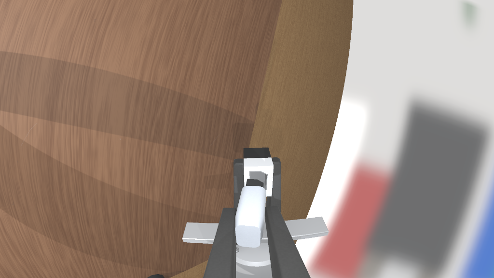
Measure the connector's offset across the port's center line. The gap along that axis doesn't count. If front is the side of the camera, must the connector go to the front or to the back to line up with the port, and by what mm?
To the front, 1.4 mm.
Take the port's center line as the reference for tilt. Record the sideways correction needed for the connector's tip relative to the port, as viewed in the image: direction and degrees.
Left, 9.0°
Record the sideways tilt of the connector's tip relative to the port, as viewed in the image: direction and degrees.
Right, 9.0°
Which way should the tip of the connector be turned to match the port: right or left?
Left
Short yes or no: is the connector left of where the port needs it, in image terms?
Yes
